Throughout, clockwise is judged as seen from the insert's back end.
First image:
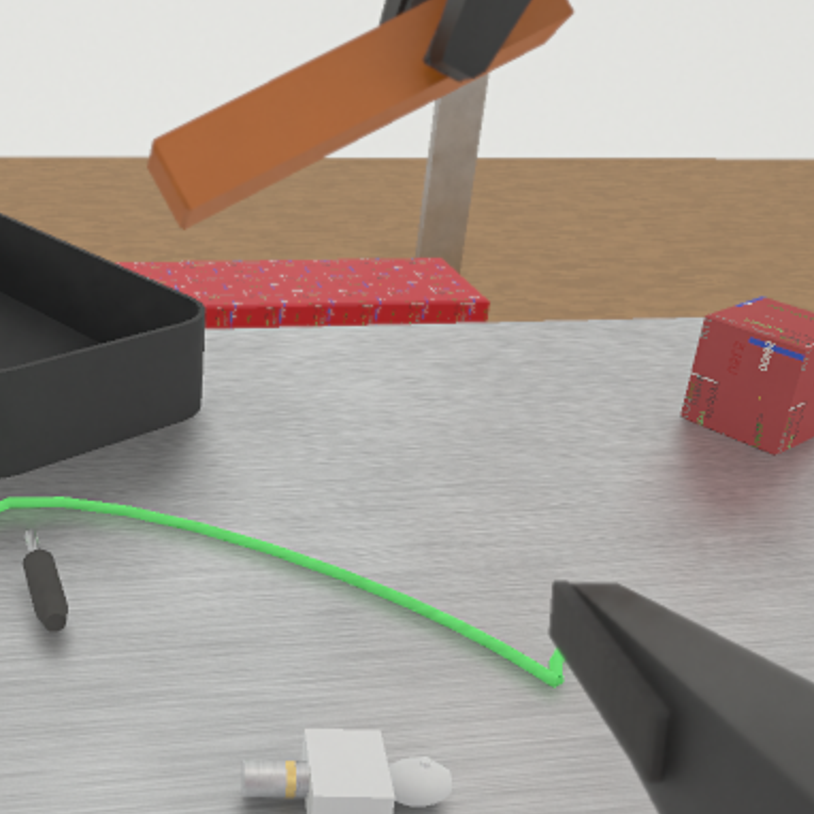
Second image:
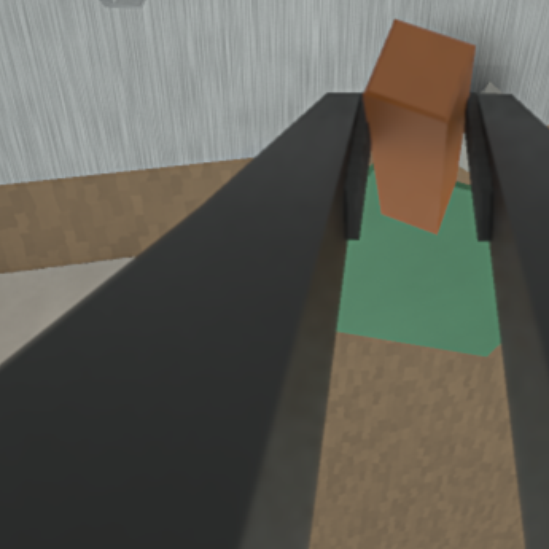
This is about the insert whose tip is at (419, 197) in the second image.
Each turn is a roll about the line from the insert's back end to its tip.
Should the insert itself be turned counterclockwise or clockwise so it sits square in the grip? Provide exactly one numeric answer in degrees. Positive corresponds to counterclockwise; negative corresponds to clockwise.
20
